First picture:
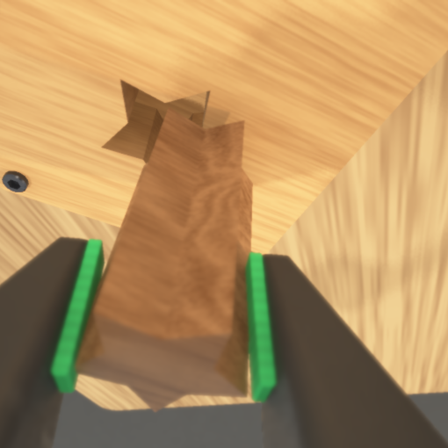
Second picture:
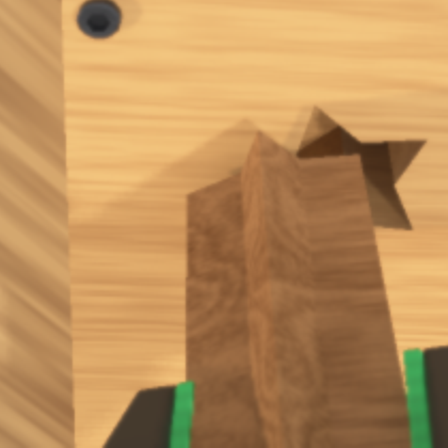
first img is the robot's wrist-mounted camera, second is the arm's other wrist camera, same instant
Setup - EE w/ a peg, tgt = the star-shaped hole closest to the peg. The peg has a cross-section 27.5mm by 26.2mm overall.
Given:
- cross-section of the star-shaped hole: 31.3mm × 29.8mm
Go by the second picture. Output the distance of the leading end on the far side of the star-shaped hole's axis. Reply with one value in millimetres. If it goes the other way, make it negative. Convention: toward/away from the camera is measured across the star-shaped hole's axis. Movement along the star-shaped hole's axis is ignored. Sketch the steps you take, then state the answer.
The second picture: leading end at (279, 193), star-shaped hole at (338, 183)
The first picture: leading end at (200, 159), star-shaped hole at (164, 137)
Let g be the gap along the axis, d the offset away from the second picture's camera, and s the offset to the right in the second picture
s ≈ -9.5 mm
In the second picture it looks 0.6 mm out along the axis: 0.7 g + 0.72 d + 0.03 s = 0.6
In the first picture it looks 2.6 mm out along the axis: 0.58 g - 0.81 d - 0.02 s = 2.6
Solving: g = 2.5 mm, d = -1.2 mm
=> -1.2
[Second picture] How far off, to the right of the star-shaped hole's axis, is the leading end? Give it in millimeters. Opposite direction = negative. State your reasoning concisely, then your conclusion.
Leading end at (279, 193), star-shaped hole at (338, 183)
Gap along the axis ≈ 2.6 mm
Pushed straight in, it lands at (278, 181)
Its miss has a component of 59.5 px to the left
Scale that way ≈ 6.26 px/mm
Offset = 59.5 / 6.26 = 9.5 mm
=> -9.5
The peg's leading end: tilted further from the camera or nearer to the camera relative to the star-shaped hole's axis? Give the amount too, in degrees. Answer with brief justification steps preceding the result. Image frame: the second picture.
If it were straight, the peg would be seen about 45° from end-on
It's seen about 49° from end-on
Its back end leans 49 - 45 = 4° further from the camera, so its leading end points nearer to the camera
=> nearer, 4°
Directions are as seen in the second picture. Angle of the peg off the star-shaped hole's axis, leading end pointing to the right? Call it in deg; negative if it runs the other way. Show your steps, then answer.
Leading end at (279, 193)
30 mm back along its center line: (297, 378)
If it were straight, that would be at (282, 367)
The difference has a component of 13.5 px to the right
At about 7.71 px/mm, that's 13.5 / 7.71 = 1.8 mm
Its back end leans asin(1.8 / 30) = 3° that way, so its leading end points to the left
=> -3
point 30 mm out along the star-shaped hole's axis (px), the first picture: (144, 229)
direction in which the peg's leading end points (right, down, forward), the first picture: [0.09, -0.70, 0.71]
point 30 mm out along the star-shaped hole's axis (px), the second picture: (354, 351)
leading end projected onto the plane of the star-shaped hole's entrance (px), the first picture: (201, 152)
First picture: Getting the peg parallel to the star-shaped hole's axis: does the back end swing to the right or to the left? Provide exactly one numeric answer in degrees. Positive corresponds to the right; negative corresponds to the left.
3
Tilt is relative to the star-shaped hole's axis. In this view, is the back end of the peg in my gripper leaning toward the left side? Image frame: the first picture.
Yes
